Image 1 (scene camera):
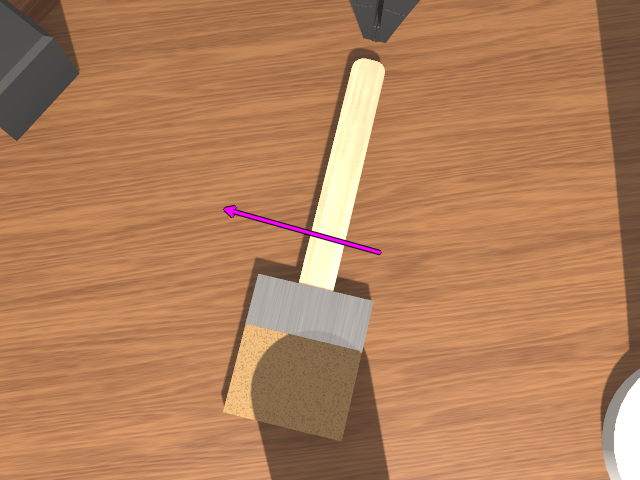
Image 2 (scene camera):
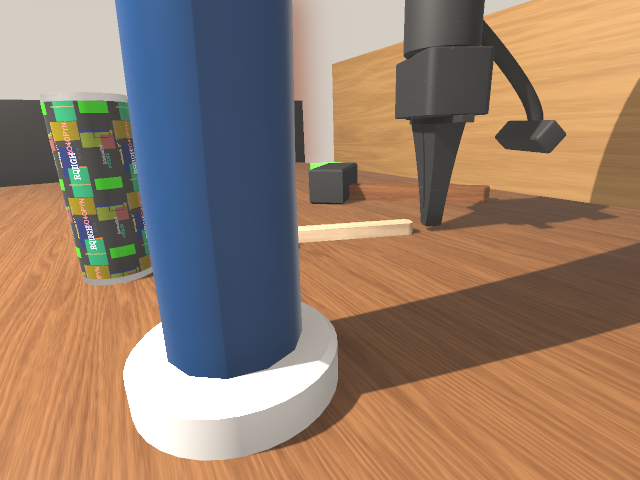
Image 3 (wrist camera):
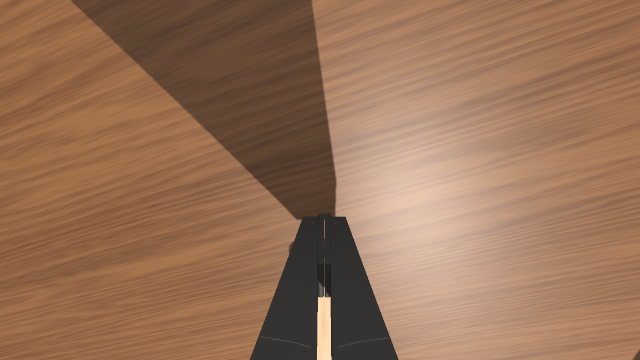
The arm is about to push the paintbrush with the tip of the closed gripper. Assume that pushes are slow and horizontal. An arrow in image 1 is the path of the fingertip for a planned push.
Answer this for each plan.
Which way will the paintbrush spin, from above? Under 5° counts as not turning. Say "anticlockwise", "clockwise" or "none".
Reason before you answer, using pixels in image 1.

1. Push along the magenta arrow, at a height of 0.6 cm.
Center of mass: (316, 286)
Path: (379, 252) to (225, 209)
Looking along the push, its line passes 2.6 cm right of the center of mass.
Pushing on the right turns it counterclockwise.
Answer: anticlockwise
